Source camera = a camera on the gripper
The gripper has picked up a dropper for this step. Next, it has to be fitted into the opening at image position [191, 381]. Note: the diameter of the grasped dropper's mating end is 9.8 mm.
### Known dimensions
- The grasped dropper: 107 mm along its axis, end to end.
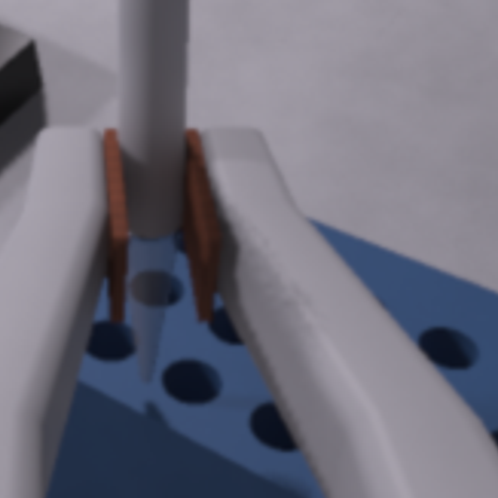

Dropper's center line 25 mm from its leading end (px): [148, 251]
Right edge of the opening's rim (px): [222, 385]
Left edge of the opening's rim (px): [161, 377]
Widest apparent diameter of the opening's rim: 62 px
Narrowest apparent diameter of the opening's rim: 45 px
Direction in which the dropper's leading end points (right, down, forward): [0.02, 0.91, 0.42]
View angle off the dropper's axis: 50°
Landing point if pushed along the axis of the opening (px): [145, 394]
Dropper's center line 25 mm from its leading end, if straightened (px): [154, 263]

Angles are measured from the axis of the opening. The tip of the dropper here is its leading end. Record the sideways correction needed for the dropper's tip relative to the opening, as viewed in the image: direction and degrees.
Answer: Left, 2°

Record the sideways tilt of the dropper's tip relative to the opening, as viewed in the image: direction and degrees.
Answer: Right, 2°

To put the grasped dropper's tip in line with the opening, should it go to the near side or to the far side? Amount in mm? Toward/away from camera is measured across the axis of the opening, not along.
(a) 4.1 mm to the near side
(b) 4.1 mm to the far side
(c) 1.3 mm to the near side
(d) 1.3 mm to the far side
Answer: b

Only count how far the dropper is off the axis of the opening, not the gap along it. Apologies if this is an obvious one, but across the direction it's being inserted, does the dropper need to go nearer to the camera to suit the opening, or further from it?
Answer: further

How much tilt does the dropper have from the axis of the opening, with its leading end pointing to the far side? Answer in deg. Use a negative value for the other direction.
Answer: -6

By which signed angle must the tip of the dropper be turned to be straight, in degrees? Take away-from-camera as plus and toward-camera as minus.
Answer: +6°
